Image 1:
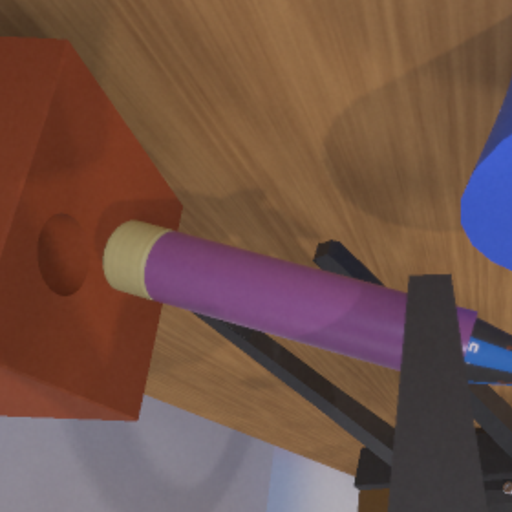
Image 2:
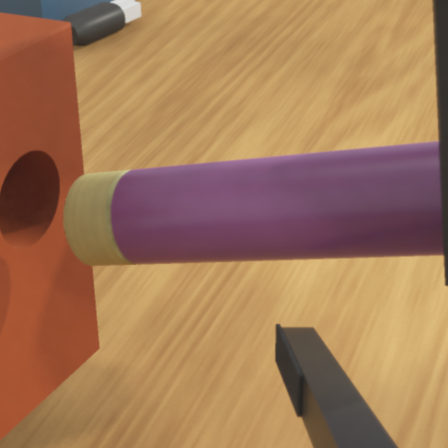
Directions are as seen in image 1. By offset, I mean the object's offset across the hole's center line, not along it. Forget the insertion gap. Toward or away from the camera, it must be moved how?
Toward the camera
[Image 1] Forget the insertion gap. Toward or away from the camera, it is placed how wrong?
Too far away from the camera
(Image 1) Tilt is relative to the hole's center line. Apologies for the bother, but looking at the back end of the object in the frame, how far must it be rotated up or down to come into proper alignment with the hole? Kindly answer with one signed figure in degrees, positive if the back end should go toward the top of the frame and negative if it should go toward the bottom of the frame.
+12°
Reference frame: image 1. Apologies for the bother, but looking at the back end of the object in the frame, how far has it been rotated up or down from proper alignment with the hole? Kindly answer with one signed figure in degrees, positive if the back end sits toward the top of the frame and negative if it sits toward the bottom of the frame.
-12°
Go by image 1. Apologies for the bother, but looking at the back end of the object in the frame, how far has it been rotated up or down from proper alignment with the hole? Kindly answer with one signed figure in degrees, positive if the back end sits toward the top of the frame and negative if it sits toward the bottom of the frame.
-12°
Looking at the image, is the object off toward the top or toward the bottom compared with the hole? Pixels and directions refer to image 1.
It's off toward the top of the image.
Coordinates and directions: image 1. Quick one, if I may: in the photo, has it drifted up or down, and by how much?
Up, 0.6 mm
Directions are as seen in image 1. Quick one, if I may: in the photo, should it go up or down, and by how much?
Down, 0.6 mm
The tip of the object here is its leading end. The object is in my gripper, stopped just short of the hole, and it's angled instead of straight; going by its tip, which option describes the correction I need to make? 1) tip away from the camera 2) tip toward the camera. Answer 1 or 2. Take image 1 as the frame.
2
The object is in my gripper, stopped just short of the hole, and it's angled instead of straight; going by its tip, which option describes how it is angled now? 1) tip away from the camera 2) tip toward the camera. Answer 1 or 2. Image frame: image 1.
1
